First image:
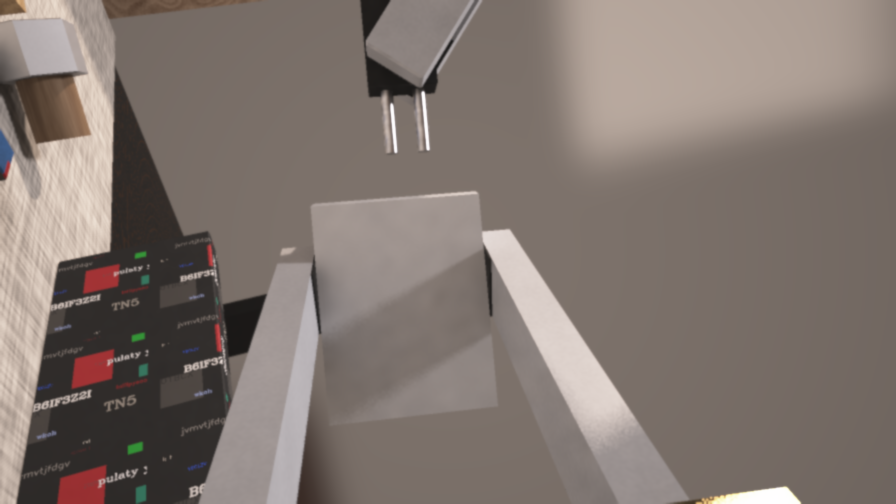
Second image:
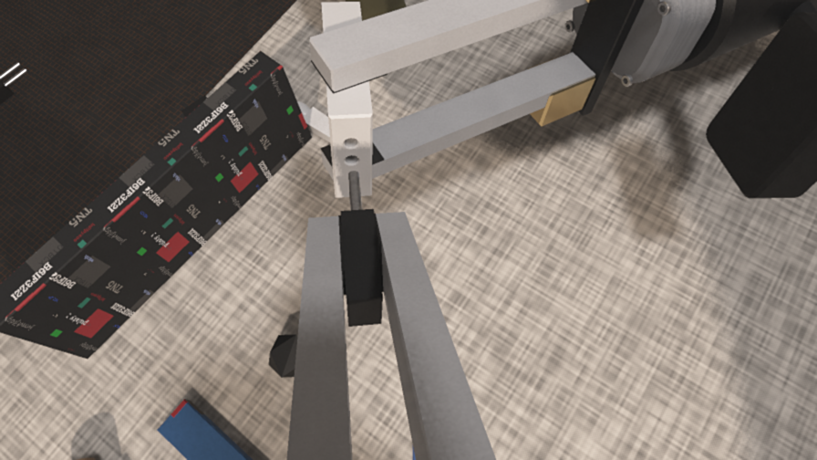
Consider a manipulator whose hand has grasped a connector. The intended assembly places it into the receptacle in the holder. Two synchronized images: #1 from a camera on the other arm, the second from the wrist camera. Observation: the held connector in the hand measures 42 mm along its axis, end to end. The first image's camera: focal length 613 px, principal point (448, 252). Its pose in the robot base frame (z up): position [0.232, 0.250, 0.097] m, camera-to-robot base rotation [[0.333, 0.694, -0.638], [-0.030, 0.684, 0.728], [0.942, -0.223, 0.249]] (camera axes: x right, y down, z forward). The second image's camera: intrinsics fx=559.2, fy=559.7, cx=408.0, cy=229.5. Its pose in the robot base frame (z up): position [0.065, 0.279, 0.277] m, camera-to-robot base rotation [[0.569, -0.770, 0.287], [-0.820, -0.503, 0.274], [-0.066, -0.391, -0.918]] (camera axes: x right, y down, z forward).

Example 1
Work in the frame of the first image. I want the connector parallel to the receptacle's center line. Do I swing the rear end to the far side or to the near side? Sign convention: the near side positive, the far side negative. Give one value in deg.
0
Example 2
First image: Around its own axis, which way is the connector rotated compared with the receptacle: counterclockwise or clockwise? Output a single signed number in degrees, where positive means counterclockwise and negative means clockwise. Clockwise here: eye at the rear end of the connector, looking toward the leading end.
0
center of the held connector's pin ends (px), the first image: (408, 152)
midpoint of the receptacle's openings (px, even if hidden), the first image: (412, 198)
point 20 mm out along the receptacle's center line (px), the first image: (405, 118)
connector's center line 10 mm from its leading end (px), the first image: (404, 112)
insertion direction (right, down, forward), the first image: [0.09, 1.00, -0.02]
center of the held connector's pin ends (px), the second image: (353, 182)
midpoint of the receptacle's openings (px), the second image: (351, 152)
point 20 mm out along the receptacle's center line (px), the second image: (355, 205)
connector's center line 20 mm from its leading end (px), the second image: (358, 239)
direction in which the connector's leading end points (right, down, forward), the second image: [-0.12, -0.84, 0.52]
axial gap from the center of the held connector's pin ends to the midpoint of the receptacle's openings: 11.6 mm
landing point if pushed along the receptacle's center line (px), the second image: (351, 152)
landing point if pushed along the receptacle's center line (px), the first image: (412, 198)
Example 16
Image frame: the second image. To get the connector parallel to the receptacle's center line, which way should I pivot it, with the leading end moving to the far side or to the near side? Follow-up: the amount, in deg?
0°
